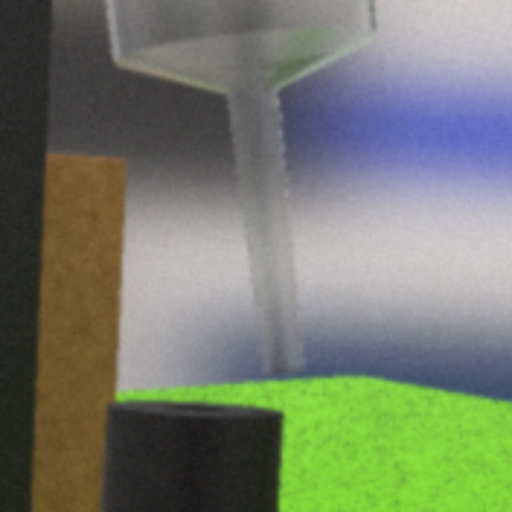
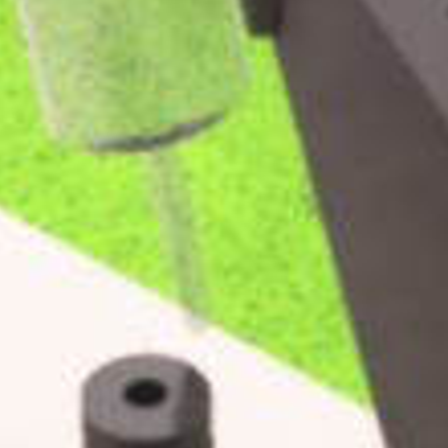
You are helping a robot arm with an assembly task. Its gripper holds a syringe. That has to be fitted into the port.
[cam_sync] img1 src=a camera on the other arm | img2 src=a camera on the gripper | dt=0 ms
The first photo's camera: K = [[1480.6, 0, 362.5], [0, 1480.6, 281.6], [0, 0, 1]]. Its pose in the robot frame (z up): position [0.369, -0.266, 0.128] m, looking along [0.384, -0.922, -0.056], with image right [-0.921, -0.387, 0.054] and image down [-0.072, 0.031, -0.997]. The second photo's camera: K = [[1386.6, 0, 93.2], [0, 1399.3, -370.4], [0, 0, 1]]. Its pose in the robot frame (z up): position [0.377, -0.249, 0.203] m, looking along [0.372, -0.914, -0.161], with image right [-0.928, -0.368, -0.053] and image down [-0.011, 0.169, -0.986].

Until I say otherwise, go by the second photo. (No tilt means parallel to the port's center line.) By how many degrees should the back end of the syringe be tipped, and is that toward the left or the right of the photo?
10°, toward the right.
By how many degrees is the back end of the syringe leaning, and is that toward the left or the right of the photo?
10°, toward the left.
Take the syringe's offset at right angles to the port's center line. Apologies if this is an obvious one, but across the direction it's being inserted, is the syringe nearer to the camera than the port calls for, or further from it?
further
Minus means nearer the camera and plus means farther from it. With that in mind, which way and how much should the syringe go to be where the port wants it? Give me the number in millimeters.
-6 mm
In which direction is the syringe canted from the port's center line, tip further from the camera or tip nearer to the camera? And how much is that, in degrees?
further, 4°
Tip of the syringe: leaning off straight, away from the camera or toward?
Away
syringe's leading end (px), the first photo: (284, 371)
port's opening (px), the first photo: (196, 408)
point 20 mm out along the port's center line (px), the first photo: (214, 122)
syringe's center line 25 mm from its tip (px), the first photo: (245, 32)
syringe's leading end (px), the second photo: (200, 324)
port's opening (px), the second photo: (145, 393)
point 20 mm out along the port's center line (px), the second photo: (135, 183)
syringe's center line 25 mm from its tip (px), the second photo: (145, 83)
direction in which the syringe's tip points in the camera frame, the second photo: [0.22, 0.97, 0.15]
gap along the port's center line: 3 mm
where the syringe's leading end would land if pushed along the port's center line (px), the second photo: (201, 350)
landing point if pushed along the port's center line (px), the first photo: (282, 407)
